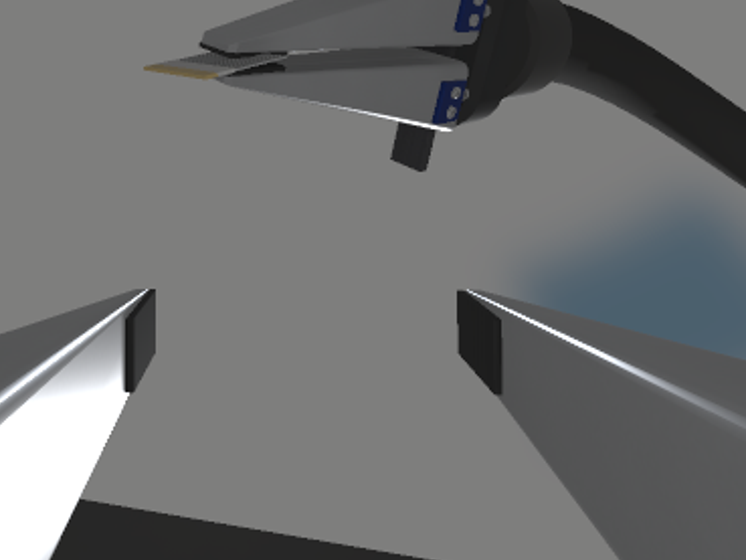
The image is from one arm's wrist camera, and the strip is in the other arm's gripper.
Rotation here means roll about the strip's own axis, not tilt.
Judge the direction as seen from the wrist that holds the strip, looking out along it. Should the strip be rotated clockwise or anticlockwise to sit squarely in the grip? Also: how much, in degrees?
11° anticlockwise
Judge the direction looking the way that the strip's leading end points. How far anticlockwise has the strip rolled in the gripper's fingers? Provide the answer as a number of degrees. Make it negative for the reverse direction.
-11
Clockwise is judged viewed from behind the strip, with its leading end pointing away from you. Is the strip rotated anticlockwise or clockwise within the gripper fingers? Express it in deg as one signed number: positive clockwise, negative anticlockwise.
11
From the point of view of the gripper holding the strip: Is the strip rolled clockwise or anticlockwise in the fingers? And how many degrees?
11° clockwise
